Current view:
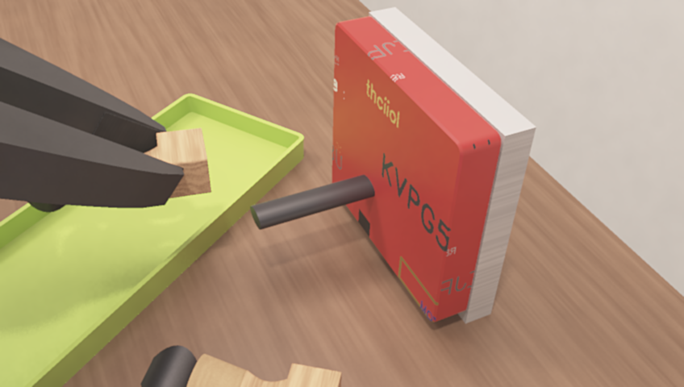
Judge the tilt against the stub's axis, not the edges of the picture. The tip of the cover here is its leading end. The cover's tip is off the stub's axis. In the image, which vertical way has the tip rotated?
Down

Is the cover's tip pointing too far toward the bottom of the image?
Yes

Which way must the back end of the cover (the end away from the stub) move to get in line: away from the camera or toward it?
Toward it

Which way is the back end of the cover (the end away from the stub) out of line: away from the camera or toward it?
Away from the camera

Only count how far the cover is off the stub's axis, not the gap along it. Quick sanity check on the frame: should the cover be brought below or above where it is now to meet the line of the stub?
Below

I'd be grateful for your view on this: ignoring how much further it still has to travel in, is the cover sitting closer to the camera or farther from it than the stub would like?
farther

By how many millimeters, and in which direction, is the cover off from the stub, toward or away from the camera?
4.8 mm away from the camera

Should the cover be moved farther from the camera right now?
No
